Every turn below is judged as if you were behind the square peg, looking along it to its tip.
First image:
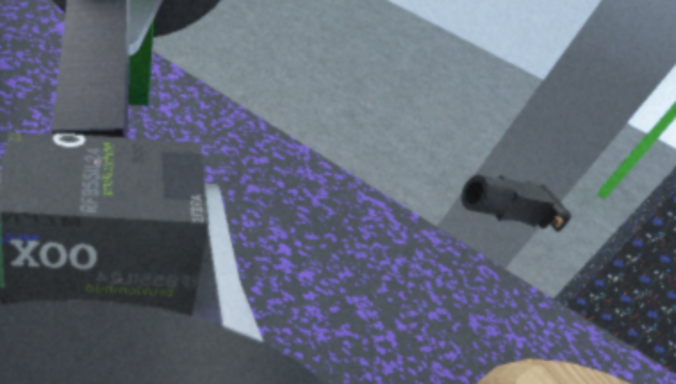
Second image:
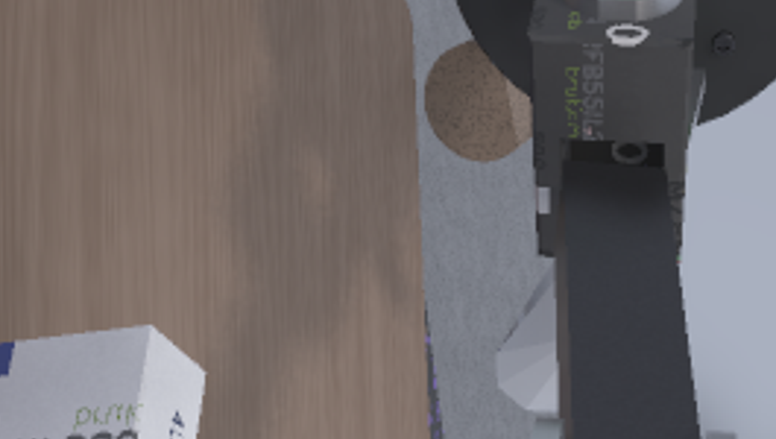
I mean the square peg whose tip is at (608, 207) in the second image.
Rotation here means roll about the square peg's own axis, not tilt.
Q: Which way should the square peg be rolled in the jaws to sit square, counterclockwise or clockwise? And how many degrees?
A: Counterclockwise, 4 degrees
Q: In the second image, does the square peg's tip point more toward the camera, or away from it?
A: Away
